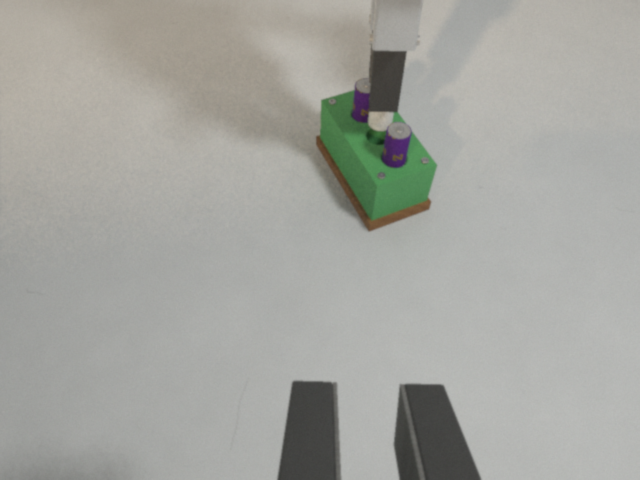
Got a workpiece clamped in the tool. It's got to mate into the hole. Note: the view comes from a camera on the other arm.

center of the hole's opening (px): (378, 135)
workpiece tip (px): (380, 123)
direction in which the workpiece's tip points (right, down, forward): [-0.02, 0.57, 0.82]
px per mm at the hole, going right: 1.6
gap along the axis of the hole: 9 mm
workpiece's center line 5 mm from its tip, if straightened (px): (380, 116)
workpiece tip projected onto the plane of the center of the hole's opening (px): (378, 134)
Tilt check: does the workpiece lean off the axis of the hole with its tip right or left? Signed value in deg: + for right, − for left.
0.3
